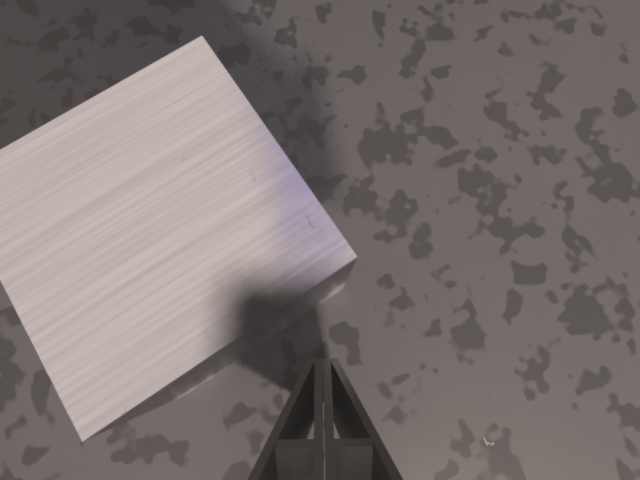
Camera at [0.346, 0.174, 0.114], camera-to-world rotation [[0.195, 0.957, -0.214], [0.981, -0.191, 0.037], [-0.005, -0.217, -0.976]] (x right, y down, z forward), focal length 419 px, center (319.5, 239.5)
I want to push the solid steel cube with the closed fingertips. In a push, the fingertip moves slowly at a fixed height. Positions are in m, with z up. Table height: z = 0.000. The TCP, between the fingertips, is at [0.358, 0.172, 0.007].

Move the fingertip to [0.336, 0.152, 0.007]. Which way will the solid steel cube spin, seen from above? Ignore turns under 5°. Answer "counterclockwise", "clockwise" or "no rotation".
clockwise

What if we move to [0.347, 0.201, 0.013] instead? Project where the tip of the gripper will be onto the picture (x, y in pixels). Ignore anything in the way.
[433, 316]
